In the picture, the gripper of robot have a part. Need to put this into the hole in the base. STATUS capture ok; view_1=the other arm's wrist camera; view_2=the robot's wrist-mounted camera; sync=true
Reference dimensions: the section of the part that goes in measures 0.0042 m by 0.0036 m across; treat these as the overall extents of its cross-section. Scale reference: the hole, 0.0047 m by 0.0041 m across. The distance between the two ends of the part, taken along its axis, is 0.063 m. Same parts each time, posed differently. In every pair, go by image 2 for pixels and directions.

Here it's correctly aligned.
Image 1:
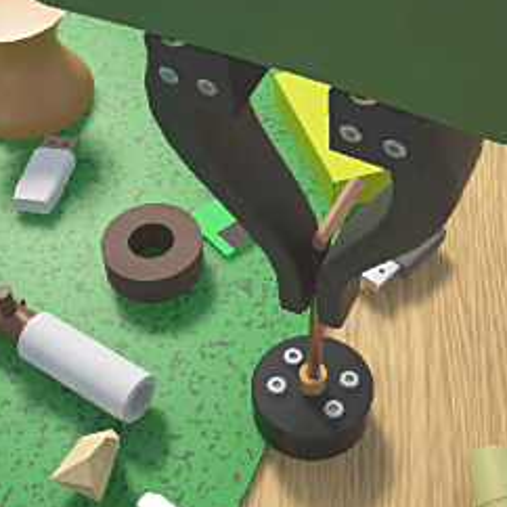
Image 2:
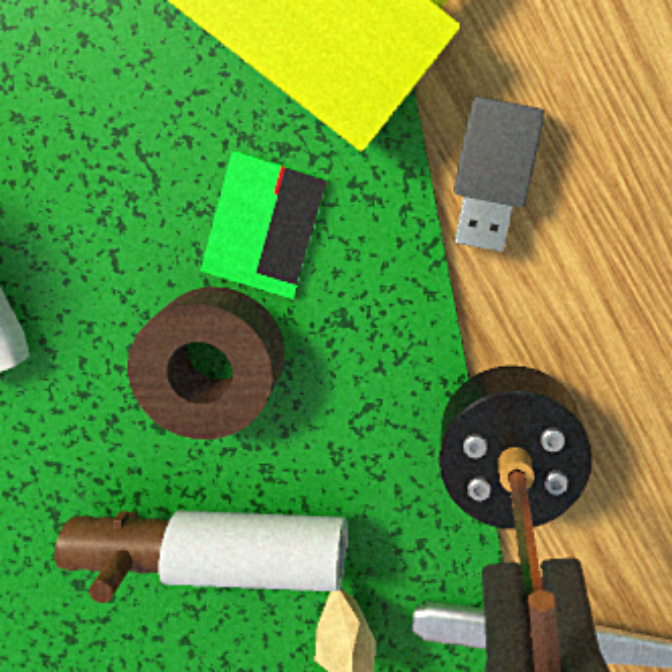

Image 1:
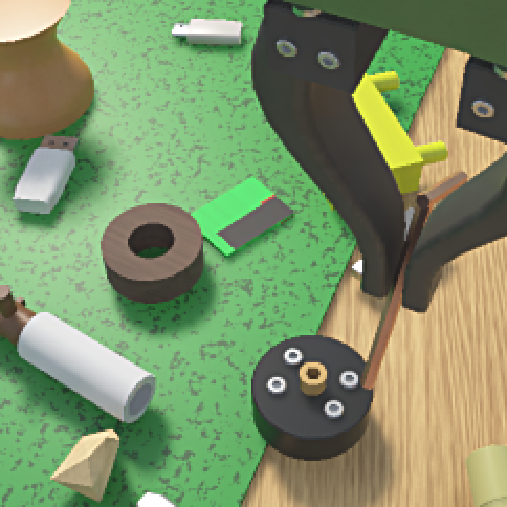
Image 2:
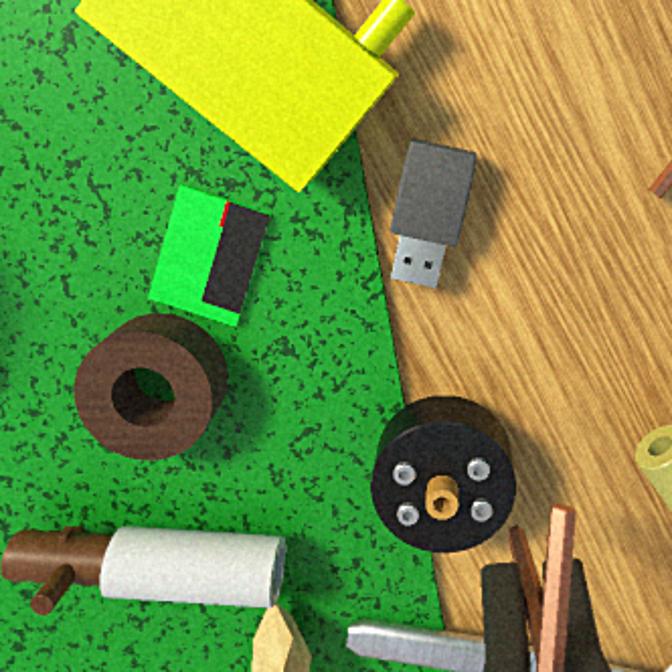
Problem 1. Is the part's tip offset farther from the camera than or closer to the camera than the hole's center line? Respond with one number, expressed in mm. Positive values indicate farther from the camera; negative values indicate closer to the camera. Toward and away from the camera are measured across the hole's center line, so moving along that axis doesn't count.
+2
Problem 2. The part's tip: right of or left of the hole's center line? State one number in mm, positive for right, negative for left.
+17
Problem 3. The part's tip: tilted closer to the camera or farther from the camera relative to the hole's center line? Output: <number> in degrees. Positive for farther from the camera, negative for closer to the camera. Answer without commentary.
+21
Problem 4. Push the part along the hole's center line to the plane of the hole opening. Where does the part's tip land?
[512, 508]
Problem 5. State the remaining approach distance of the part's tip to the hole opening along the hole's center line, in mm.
9 mm

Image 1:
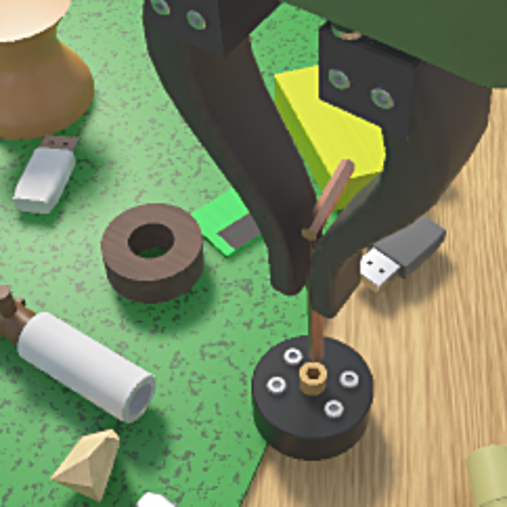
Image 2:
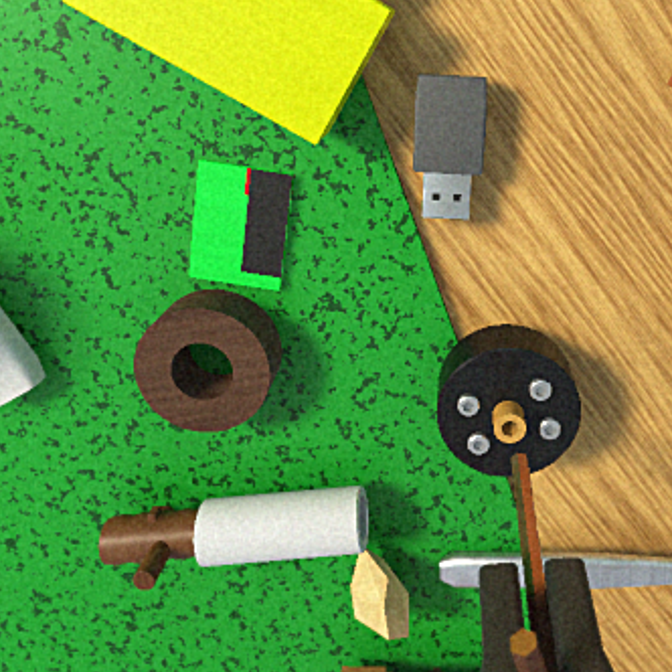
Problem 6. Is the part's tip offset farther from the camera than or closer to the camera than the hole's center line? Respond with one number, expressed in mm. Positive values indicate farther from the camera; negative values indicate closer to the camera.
+1
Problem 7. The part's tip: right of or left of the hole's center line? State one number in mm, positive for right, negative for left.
+1
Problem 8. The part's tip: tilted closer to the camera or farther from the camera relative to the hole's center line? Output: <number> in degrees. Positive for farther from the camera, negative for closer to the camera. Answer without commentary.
-5
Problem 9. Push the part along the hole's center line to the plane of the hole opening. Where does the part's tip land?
[515, 431]
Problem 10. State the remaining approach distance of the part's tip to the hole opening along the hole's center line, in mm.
11 mm

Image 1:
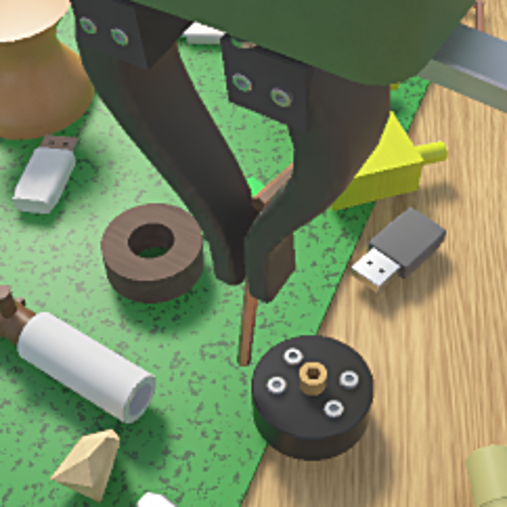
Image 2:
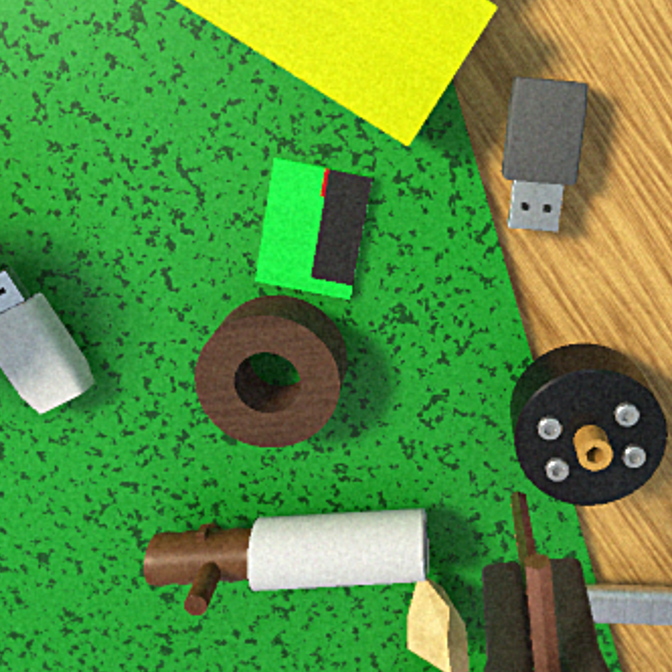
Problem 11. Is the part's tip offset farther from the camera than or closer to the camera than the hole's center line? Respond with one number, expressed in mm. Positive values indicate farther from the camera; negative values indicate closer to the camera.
+6
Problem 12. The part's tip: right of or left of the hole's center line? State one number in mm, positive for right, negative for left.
-20
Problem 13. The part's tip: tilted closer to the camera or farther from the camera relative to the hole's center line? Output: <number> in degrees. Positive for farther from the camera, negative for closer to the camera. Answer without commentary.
+11
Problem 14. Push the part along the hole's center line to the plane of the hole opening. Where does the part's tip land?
[517, 494]
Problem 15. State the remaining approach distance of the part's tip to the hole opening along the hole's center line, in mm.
2 mm

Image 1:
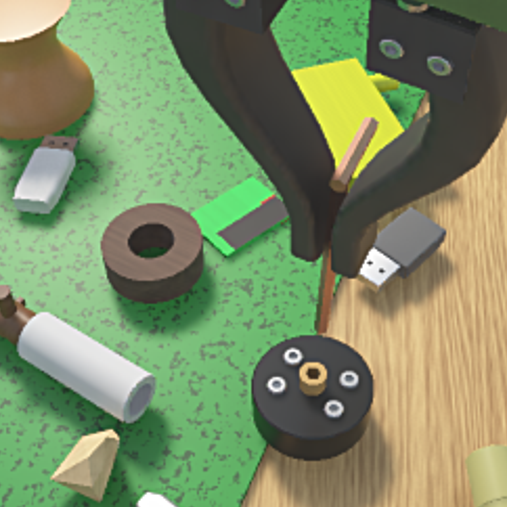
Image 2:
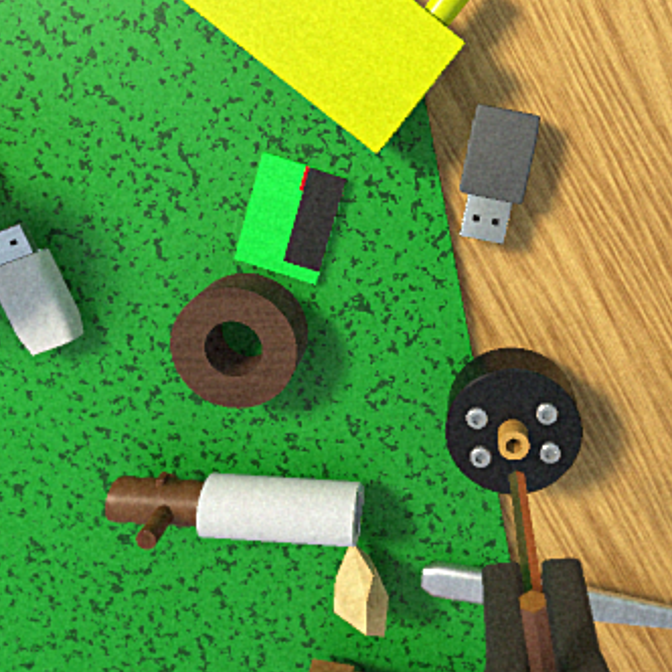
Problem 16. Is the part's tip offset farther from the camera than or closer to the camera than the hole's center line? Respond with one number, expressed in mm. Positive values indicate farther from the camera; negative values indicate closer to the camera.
-3
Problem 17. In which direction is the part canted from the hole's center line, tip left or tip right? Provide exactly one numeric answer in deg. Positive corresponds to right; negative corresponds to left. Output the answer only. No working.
-2
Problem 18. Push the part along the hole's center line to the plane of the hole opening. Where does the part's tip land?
[513, 434]
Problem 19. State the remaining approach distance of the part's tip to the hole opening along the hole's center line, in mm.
19 mm
